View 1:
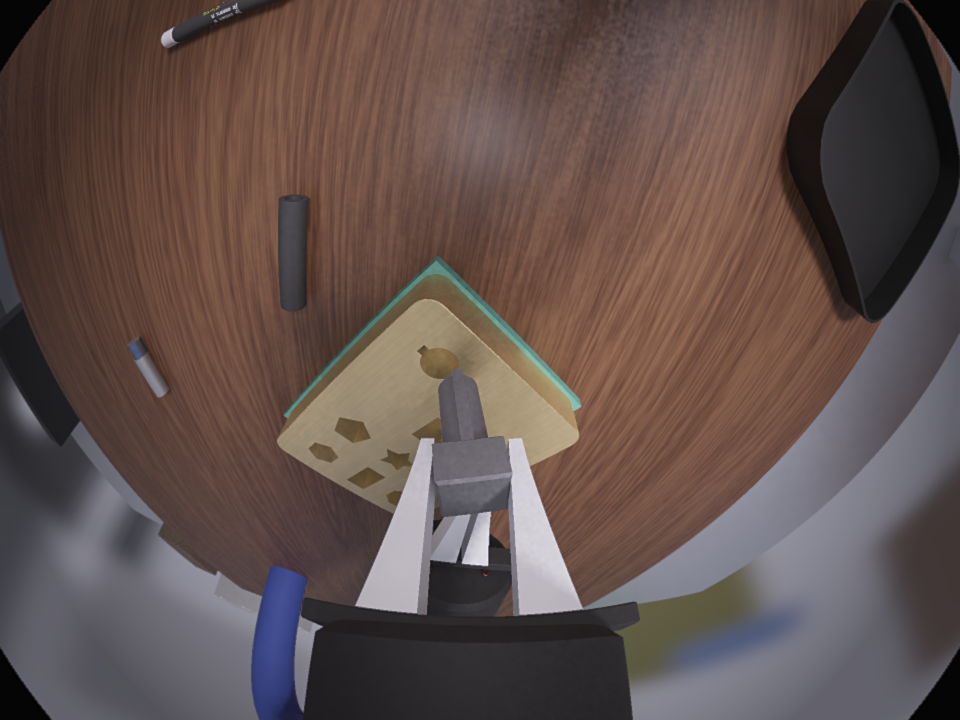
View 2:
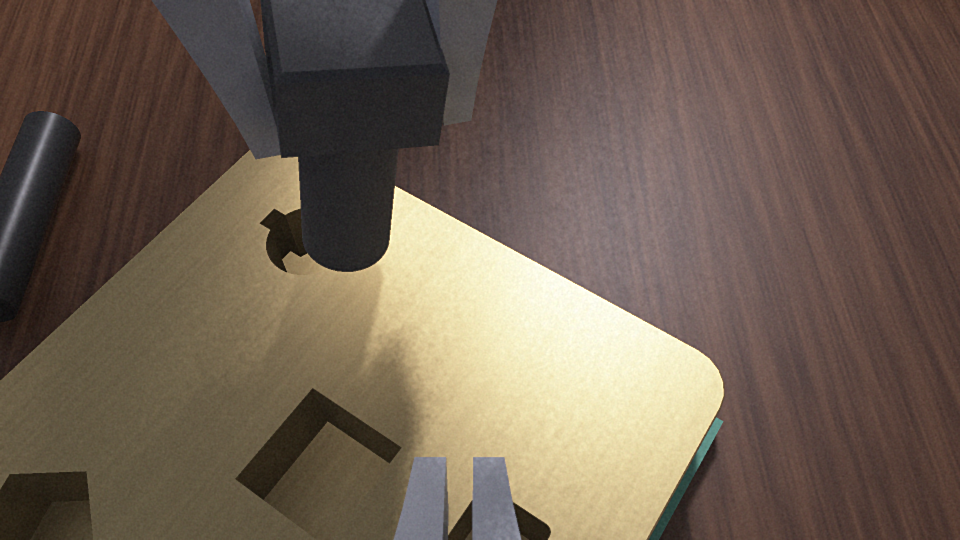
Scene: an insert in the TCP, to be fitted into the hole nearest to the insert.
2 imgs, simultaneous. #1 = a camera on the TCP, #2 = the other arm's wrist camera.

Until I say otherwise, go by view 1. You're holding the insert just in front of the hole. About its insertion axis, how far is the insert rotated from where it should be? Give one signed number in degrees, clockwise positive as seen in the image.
+42°
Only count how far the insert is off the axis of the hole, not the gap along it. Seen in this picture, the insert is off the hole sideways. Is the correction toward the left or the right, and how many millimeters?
Toward the left, 9 mm
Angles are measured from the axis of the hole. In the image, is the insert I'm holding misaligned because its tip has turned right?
No
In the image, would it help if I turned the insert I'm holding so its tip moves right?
Yes
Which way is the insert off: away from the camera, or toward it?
away
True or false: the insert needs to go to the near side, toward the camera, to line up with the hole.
True
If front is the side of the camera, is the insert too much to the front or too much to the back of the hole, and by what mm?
Too much to the back, 6 mm.
